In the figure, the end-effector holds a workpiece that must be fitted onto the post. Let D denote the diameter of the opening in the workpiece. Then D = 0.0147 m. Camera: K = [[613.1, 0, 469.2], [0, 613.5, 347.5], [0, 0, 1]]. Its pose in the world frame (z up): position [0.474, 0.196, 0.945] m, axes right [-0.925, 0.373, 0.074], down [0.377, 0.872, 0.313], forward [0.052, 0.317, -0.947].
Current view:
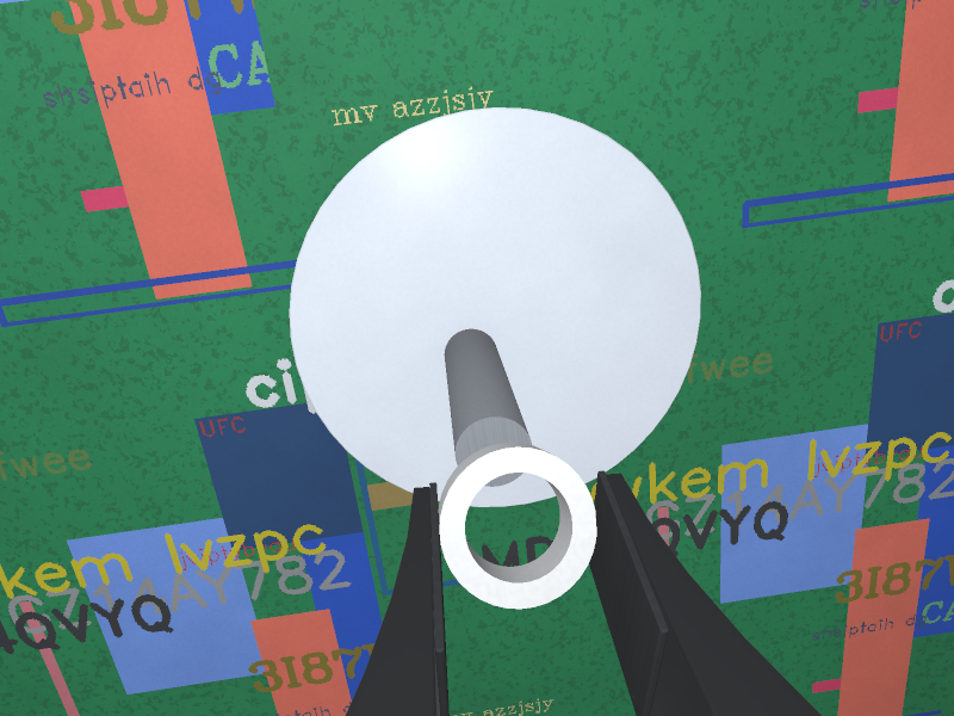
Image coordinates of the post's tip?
(493, 452)

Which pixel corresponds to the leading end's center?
(510, 515)

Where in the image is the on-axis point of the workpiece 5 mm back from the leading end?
(516, 523)

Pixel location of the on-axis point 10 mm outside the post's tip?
(501, 482)

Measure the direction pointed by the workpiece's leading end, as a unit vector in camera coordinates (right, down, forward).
[-0.08, 0.06, 0.99]

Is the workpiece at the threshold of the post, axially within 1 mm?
No

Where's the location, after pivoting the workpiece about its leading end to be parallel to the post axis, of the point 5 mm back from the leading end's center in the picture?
(515, 536)

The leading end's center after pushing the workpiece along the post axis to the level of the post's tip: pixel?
(497, 460)

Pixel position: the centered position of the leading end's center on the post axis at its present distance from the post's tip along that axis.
(506, 506)

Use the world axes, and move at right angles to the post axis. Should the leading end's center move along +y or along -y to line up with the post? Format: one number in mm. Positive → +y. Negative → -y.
-1.8

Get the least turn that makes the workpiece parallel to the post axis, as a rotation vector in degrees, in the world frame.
[-20, 9, 0]

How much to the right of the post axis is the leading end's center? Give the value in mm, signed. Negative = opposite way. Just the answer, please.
0.3

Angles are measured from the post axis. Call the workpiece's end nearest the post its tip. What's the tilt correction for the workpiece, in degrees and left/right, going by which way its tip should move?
5.3° right

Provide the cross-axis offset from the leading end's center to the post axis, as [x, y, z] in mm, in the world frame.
[0.0, -1.8, 0.0]

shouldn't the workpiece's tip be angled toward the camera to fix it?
yes

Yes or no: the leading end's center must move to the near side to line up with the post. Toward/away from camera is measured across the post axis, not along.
Yes

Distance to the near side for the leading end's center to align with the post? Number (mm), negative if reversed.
1.8
